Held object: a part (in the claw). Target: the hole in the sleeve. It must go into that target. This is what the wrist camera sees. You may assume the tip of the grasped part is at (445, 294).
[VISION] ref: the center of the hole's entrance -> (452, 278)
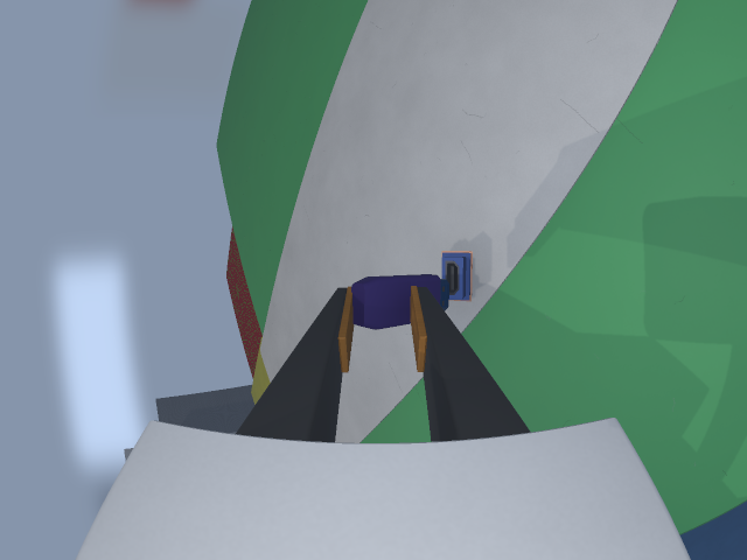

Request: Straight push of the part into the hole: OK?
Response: Not yet. Tilt the part's rear end 27.2° right, pivoting on its tip. Move the part 0.6 mm right and 6.3 mm toward the top of the picture. Then slide it straight in.
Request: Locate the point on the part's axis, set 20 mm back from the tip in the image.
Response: (414, 298)
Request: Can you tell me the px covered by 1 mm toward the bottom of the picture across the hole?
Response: 2.1
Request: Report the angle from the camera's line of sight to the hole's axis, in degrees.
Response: 11.6
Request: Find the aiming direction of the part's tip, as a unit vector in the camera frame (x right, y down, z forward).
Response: [0.78, -0.04, 0.63]
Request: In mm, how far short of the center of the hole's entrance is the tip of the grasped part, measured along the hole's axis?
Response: Hard to tell when looking along the axis: roughly 0 to 15 mm. A look from the side would help.
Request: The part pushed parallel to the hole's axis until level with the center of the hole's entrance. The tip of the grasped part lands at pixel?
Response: (450, 291)
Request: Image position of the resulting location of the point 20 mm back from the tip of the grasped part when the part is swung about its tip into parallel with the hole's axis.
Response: (435, 301)
